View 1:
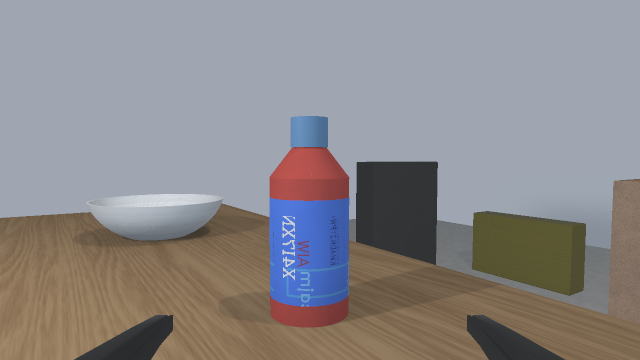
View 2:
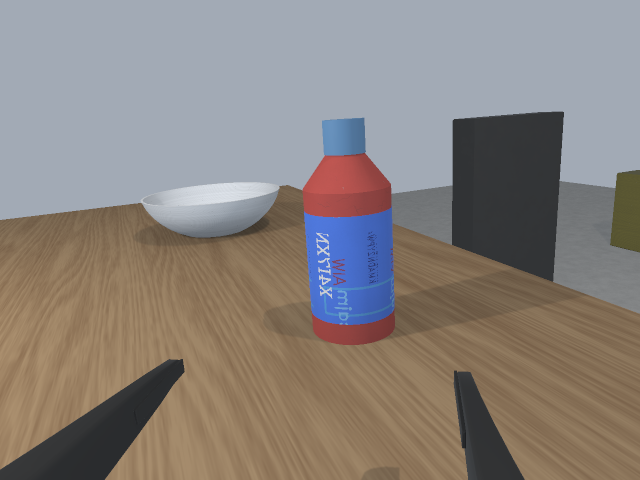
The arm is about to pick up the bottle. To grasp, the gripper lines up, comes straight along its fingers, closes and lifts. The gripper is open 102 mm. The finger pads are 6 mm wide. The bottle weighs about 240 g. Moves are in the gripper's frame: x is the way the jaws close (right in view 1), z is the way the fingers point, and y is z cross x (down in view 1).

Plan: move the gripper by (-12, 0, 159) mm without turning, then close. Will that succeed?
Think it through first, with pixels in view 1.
Open fingertips: (234, 234) and (372, 235)
Their height above the table: 61 mm
Way in: clear.
The fingers overlap it by 22 mm from their tips.
Width at the pads: 56 mm
Once gripped, the pads press on it about 15° from head-on.
Weight: about 240 g
Center of mass: (309, 232)
The pads can hold that.
Answer: Yes.

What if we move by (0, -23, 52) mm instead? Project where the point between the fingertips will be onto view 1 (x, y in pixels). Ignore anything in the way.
(320, 230)

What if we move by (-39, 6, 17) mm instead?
(220, 318)

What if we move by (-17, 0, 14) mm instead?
(275, 306)

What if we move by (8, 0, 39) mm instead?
(338, 286)
